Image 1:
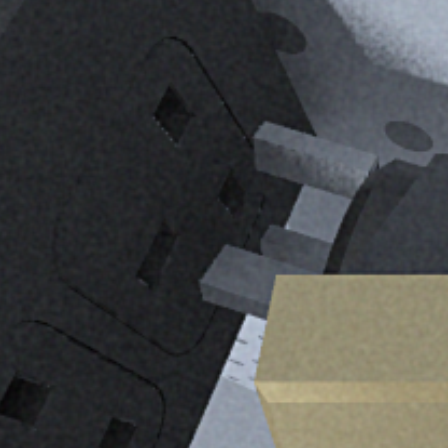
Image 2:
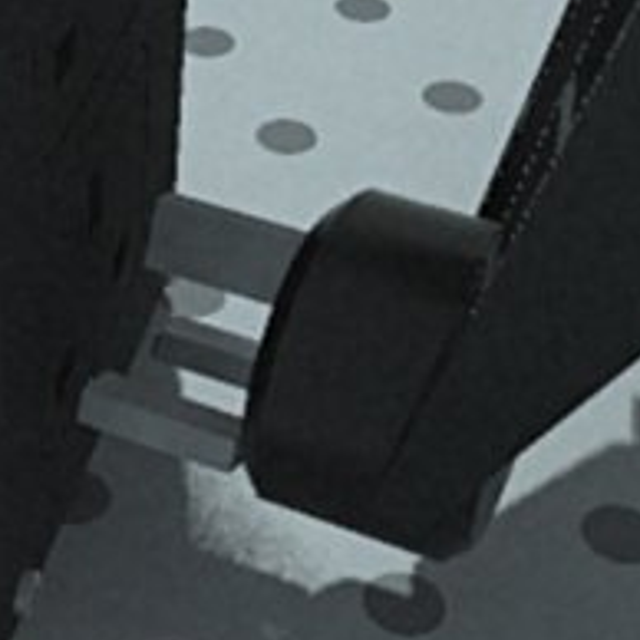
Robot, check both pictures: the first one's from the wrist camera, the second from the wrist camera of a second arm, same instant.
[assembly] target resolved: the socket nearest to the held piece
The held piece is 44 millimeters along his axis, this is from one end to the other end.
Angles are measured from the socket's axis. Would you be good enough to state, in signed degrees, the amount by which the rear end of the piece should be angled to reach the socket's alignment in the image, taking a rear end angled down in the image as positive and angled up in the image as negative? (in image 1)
-3°
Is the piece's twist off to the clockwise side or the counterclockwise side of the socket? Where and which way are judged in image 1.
clockwise
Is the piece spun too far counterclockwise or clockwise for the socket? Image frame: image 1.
Clockwise
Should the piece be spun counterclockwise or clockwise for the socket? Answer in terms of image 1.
Counterclockwise
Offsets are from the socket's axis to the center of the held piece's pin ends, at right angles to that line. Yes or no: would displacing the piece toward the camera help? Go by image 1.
Yes
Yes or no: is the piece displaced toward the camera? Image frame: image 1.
No
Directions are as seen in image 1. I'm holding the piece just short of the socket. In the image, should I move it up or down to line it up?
up
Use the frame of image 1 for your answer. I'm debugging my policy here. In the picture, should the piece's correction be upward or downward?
Upward
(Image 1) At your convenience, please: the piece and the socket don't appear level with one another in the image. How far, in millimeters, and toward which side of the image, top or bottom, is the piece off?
Toward the bottom, 2 mm
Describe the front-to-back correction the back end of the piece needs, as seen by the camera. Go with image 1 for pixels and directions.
Leaning toward the camera
